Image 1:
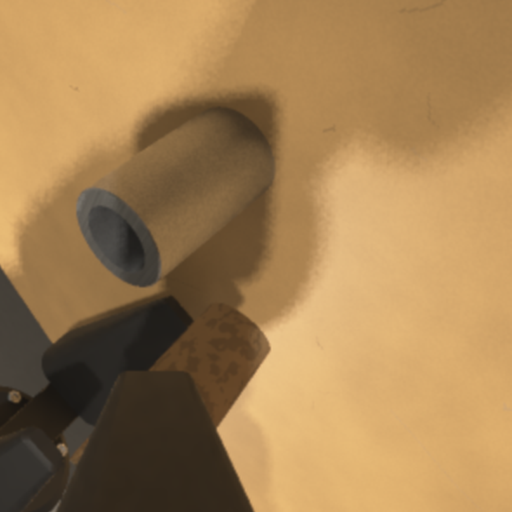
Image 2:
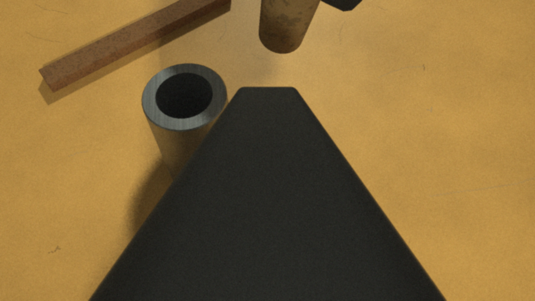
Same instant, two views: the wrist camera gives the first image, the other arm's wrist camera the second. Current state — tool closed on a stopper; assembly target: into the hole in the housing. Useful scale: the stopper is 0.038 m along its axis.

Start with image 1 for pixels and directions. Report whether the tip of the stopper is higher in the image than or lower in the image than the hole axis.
lower
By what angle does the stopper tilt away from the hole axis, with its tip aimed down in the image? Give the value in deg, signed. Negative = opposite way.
-8
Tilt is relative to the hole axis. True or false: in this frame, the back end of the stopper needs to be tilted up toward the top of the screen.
True
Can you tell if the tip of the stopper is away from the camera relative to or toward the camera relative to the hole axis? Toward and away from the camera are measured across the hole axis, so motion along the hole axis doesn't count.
toward
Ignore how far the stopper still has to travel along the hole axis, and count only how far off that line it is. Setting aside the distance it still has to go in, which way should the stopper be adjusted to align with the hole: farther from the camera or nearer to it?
Farther
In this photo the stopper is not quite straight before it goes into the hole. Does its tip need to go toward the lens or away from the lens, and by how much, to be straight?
Away from the lens, 10°
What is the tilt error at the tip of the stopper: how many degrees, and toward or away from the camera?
10° toward the camera
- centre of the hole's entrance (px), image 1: (115, 240)
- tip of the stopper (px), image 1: (239, 329)
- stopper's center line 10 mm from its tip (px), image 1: (207, 369)
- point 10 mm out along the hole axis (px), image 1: (82, 265)
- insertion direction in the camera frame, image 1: [0.67, -0.62, 0.42]
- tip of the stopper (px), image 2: (280, 34)
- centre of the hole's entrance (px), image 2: (184, 95)
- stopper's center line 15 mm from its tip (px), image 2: (288, 3)
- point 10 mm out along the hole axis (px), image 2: (178, 73)
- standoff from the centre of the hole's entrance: 3.5 mm
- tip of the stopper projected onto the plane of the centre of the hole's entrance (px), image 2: (280, 42)
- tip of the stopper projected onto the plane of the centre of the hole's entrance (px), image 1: (250, 317)
